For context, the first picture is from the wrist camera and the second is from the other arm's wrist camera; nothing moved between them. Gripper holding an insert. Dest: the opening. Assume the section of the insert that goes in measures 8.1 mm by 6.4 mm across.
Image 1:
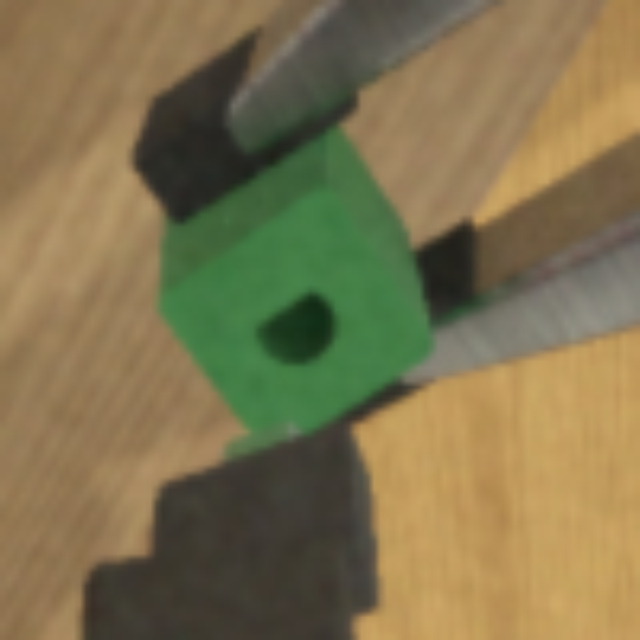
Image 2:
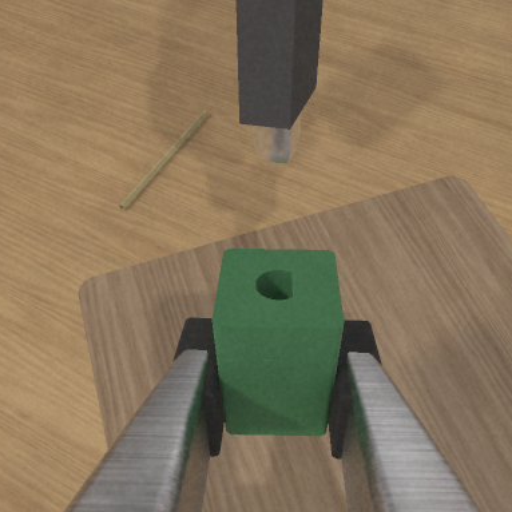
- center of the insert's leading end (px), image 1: x=264, y=447
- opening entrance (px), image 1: x=296, y=327
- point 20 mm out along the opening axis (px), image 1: x=303, y=412
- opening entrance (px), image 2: x=278, y=284
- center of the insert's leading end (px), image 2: x=280, y=154
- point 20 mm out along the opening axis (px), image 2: x=280, y=178
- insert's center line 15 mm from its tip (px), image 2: x=283, y=38
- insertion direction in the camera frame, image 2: [-0.01, 0.72, 0.70]
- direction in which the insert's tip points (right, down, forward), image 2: [-0.02, 0.74, 0.68]
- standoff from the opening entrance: 21.7 mm
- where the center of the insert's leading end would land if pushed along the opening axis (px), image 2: x=278, y=268
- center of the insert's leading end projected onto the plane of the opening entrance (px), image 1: x=260, y=352

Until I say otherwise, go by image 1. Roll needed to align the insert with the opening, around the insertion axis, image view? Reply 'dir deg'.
ccw 13.1

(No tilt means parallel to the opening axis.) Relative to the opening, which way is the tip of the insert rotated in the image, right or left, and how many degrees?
Right, 1.7 degrees

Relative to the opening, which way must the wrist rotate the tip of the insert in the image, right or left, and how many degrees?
Left, 1.7 degrees

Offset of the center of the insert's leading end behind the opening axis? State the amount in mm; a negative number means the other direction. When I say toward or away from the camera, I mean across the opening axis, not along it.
2.4

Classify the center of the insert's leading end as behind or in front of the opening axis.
behind

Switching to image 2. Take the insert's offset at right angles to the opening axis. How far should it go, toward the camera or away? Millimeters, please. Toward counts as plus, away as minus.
+4.5 mm
